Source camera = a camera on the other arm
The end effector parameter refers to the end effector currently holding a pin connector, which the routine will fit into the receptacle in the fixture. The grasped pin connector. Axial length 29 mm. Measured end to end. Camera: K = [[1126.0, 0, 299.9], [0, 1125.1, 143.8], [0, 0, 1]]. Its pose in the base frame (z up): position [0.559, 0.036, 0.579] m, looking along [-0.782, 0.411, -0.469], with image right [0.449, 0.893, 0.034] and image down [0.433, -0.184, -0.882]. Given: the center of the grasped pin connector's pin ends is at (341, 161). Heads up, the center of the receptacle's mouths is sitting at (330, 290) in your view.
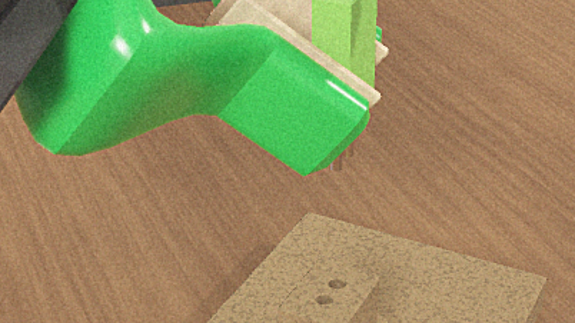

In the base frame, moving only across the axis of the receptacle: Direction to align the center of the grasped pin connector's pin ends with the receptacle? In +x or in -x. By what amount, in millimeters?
+x, 2.2 mm
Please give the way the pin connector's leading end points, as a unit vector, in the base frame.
[0.02, 0.03, -1.00]
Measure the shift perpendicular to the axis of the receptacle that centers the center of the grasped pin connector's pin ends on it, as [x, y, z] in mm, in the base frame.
[2.2, -2.0, 0.0]
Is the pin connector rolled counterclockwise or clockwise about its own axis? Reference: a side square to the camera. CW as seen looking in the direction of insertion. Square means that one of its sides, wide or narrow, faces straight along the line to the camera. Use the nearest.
clockwise
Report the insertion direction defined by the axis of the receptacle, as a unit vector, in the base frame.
[0.00, 0.00, -1.00]
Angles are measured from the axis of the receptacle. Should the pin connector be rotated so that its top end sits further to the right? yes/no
yes
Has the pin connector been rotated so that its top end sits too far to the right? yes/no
no
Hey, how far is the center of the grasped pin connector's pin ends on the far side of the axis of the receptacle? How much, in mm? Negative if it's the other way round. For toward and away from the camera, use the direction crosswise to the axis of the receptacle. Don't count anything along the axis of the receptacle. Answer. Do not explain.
2.9
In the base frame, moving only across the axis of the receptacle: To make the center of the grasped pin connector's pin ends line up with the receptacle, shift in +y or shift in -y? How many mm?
-y, 2.0 mm
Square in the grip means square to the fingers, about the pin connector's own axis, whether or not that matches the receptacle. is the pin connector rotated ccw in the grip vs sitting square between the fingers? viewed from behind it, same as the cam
no
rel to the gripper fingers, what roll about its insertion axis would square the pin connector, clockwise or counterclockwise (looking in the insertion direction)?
counterclockwise
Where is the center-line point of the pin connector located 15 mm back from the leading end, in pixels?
(343, 75)
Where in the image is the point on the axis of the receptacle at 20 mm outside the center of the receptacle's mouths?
(336, 186)
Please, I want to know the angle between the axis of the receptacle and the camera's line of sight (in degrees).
55°
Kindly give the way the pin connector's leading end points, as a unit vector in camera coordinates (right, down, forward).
[0.00, 0.88, 0.47]
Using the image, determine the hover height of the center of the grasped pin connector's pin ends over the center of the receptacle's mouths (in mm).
23.1 mm
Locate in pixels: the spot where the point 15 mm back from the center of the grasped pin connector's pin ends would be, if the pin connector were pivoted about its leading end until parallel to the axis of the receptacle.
(346, 75)
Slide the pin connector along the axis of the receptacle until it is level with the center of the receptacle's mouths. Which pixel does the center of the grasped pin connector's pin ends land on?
(334, 280)
